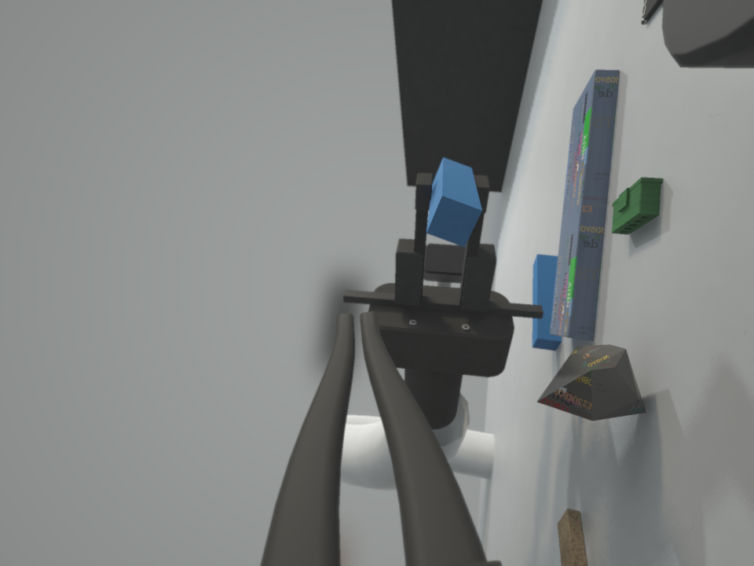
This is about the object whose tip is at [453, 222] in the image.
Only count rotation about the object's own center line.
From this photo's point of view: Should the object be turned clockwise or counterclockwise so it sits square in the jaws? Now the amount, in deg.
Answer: Counterclockwise, 18°
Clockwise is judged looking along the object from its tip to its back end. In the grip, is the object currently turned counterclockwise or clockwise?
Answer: Clockwise
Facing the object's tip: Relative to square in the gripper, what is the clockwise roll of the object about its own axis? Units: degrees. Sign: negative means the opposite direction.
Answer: 18
